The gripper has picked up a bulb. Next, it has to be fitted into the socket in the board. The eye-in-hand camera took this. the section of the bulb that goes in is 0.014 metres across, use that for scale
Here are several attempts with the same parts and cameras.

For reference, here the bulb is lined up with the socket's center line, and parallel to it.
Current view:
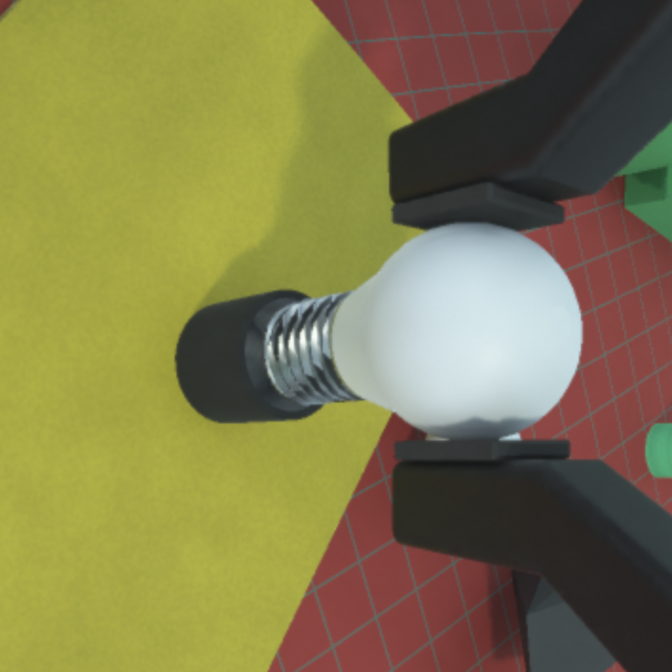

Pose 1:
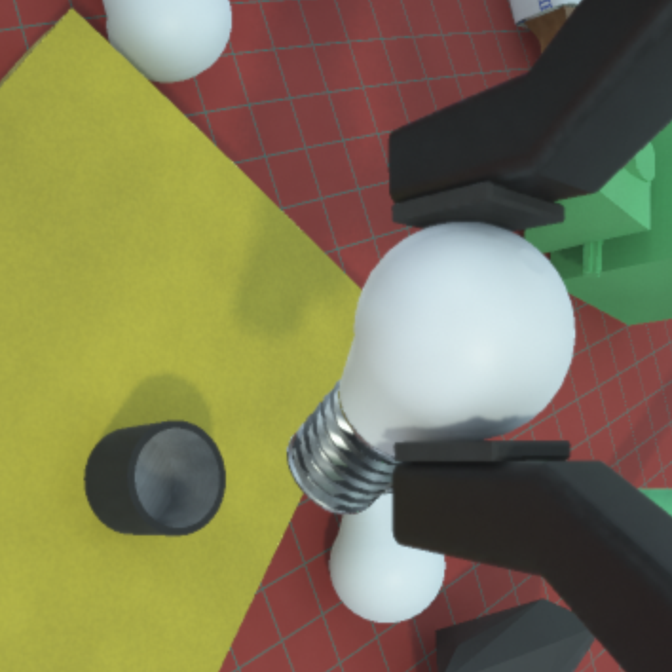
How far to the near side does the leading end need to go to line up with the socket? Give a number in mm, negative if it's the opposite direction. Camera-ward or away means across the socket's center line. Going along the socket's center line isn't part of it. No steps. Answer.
4.2
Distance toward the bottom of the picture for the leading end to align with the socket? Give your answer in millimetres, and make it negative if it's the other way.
-0.4
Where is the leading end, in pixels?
(331, 471)
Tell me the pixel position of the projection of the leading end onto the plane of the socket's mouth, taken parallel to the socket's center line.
(201, 479)
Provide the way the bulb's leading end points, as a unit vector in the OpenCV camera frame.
[-0.54, 0.53, 0.65]
